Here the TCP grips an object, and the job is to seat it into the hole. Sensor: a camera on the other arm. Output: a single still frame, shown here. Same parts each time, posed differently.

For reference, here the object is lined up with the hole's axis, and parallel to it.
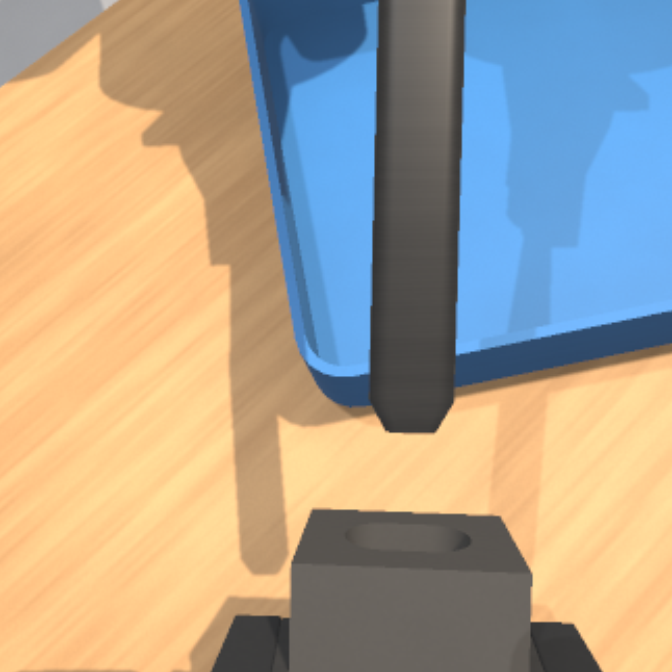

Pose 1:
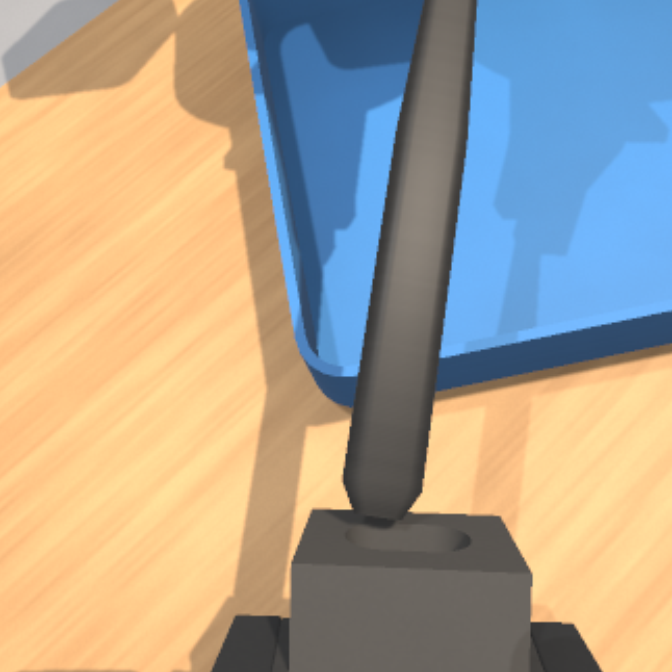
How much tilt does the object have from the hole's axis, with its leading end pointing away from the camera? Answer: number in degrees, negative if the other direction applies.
-14
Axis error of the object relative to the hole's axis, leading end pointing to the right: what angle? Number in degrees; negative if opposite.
-7
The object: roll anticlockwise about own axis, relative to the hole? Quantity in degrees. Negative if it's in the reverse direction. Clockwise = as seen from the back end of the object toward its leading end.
9
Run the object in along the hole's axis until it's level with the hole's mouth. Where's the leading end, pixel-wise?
(377, 529)
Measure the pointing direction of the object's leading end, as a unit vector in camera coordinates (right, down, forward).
[-0.15, 0.97, -0.20]

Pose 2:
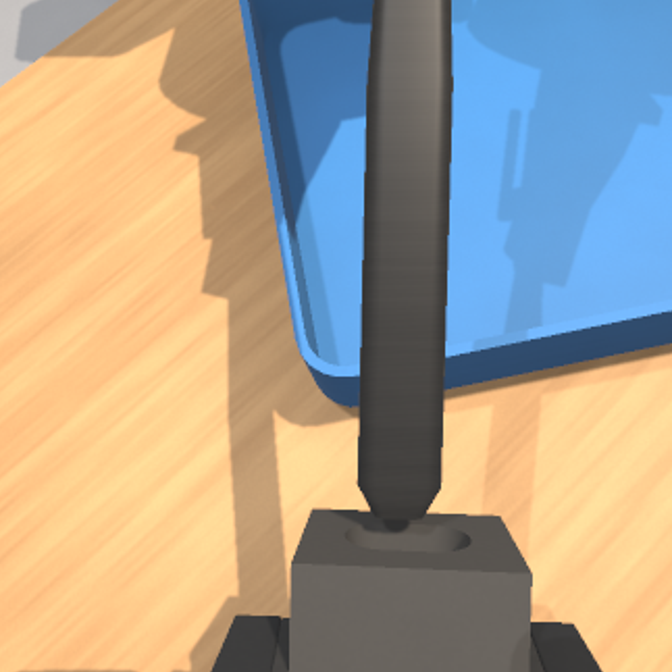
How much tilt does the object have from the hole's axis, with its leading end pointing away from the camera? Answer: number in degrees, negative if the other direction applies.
0
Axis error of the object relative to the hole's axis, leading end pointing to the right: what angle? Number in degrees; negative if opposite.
0
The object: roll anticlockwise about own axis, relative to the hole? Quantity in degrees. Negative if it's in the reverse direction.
0
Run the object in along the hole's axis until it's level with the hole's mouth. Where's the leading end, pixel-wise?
(397, 533)
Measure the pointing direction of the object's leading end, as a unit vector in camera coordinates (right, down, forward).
[-0.02, 1.00, 0.04]

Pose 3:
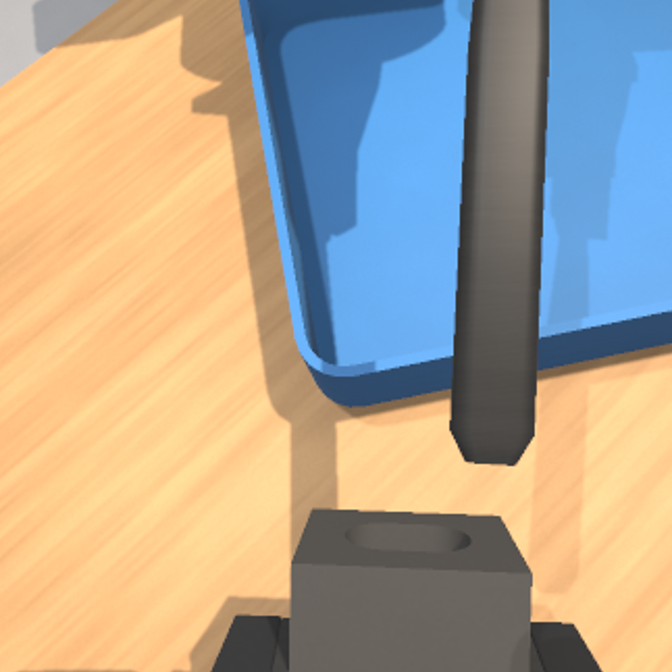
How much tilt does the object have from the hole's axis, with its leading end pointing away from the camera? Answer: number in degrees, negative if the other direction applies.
-6
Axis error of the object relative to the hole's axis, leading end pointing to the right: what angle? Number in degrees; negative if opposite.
-1
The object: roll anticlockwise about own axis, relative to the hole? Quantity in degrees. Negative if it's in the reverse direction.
0
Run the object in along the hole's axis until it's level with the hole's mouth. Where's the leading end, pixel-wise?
(488, 536)
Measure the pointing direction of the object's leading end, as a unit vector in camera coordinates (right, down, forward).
[-0.06, 1.00, -0.07]

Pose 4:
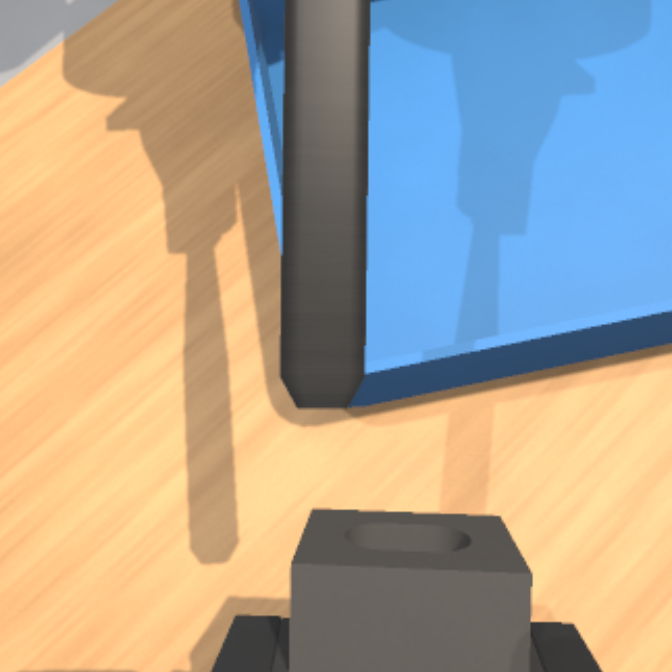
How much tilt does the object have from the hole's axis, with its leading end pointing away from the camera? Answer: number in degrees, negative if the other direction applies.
-2
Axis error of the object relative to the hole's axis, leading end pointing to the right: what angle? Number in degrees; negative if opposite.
1
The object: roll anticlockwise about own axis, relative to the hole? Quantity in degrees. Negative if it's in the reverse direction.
10
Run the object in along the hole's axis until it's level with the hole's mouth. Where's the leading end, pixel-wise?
(319, 534)
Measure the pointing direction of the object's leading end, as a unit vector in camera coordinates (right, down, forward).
[-0.01, 1.00, 0.01]

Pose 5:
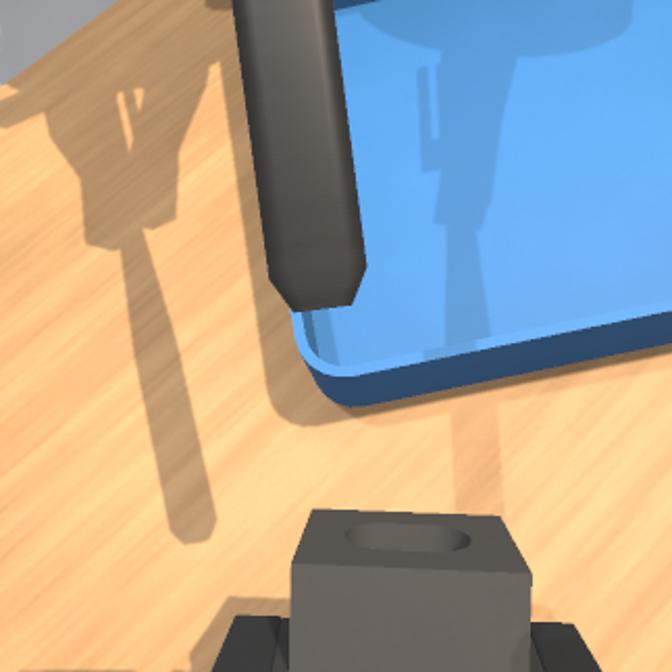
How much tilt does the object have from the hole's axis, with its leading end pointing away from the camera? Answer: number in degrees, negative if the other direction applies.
0
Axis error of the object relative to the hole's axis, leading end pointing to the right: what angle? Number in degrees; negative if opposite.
9
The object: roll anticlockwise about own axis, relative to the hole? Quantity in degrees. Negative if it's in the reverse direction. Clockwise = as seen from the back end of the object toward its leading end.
4
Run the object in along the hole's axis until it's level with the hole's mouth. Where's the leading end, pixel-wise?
(317, 568)
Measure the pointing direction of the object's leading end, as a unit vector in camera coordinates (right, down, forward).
[0.13, 0.99, 0.04]

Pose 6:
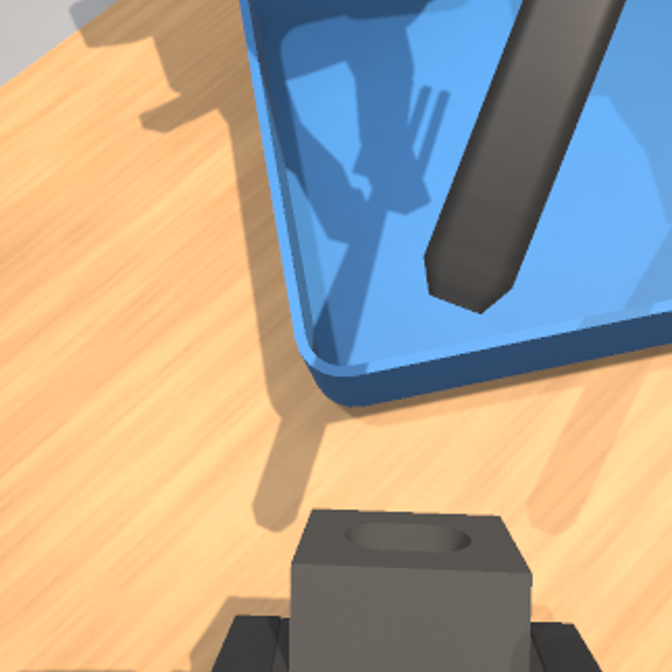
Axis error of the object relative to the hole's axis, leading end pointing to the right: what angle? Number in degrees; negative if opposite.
-20
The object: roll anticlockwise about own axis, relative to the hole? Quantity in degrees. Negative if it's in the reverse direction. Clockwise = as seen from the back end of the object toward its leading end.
-7
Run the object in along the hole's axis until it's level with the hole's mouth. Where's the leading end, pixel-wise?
(447, 557)
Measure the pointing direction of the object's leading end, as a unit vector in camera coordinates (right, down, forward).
[-0.36, 0.93, 0.05]

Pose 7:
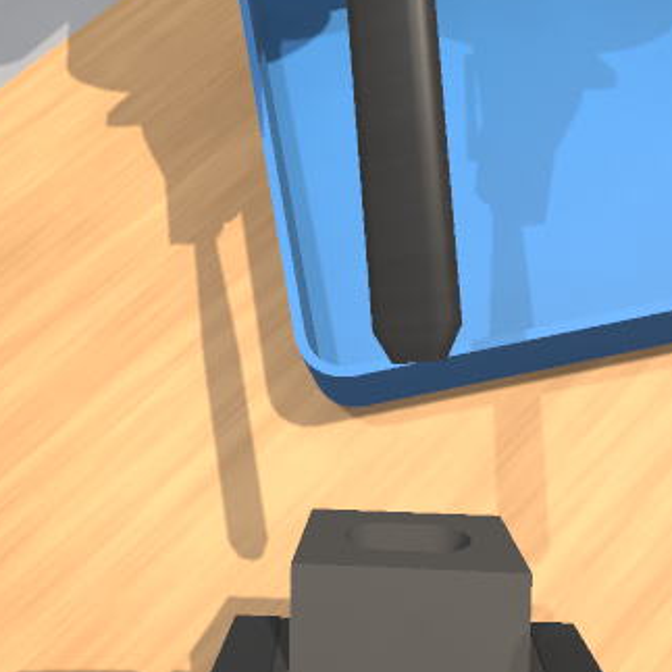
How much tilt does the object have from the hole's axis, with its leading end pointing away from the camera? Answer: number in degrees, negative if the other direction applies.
-4
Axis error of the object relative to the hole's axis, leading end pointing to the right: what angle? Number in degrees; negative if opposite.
6
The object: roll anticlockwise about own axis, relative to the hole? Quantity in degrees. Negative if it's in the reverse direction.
-28
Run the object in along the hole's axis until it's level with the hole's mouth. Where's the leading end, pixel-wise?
(413, 561)
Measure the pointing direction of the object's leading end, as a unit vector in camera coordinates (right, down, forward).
[0.08, 1.00, -0.03]
